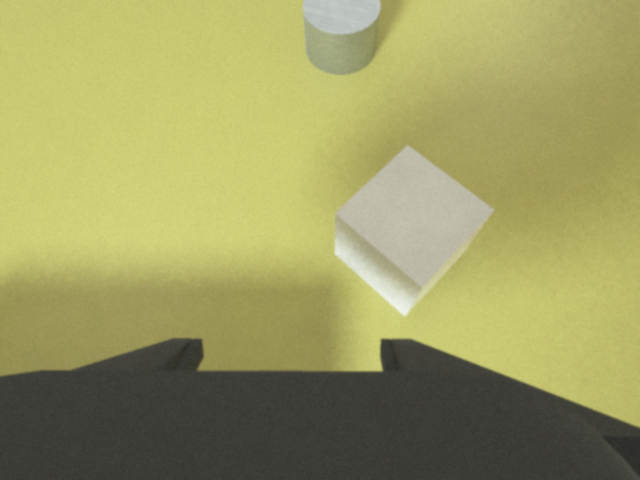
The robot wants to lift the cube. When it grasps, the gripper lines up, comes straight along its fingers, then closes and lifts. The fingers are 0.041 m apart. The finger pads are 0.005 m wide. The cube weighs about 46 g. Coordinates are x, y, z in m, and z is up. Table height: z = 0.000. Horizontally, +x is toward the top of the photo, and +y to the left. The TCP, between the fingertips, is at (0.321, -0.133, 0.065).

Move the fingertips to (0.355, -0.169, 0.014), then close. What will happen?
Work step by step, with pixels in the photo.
Open fingertips: (349, 276) and (463, 275)
Their height above the table: 0.014 m
Way in: clear.
The fingers overlap it by 0.020 m from their tips.
They meet a corner or a slope.
That's too steep for friction to hold.
Answer: It slips out as the fingers close.
